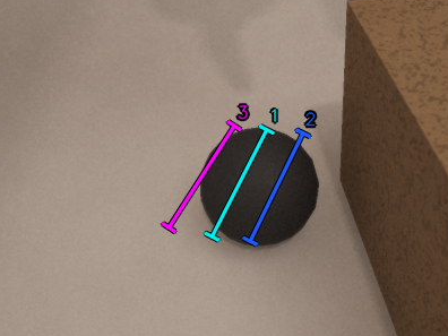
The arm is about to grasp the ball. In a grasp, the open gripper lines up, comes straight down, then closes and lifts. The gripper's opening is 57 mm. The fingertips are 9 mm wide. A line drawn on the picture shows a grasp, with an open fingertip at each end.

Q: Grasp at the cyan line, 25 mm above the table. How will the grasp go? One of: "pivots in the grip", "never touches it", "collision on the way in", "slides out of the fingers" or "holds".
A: holds
